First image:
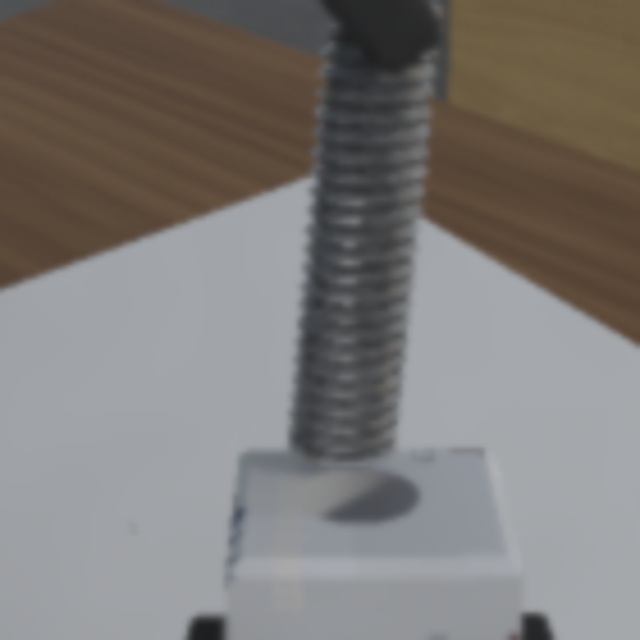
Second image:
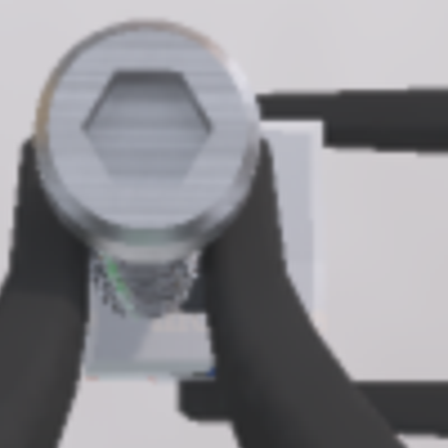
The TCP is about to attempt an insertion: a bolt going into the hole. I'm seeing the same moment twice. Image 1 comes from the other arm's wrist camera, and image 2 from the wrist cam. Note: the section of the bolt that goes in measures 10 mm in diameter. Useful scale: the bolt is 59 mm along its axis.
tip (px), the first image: (341, 448)
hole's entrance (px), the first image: (357, 495)
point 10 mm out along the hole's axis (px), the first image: (358, 389)
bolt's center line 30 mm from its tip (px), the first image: (373, 121)
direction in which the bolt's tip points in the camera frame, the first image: [-0.09, 0.97, 0.21]
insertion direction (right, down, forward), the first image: [0.00, 0.98, 0.21]
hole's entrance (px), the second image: (195, 255)
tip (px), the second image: (143, 268)
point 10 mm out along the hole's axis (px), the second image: (198, 246)
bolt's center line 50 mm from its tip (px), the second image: (146, 154)
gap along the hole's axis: 2.2 mm
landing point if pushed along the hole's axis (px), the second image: (143, 270)
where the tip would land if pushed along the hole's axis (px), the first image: (340, 470)

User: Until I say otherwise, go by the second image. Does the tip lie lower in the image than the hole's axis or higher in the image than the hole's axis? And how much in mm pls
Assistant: lower, 1.4 mm

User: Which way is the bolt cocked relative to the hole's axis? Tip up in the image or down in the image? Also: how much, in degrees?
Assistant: down, 5 degrees

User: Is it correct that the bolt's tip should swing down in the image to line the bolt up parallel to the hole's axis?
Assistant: no

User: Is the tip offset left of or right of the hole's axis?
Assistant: left

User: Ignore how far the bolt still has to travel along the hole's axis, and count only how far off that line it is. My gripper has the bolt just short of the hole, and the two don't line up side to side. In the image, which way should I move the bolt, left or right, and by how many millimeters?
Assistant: Right, 5.0 mm

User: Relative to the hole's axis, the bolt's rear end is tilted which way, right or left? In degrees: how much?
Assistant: 0 degrees

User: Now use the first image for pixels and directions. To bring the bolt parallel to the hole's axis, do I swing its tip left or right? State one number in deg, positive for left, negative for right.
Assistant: -5

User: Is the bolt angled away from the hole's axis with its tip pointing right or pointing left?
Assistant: left

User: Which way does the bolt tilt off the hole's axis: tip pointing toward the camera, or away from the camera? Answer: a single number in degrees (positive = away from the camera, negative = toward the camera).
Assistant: 0
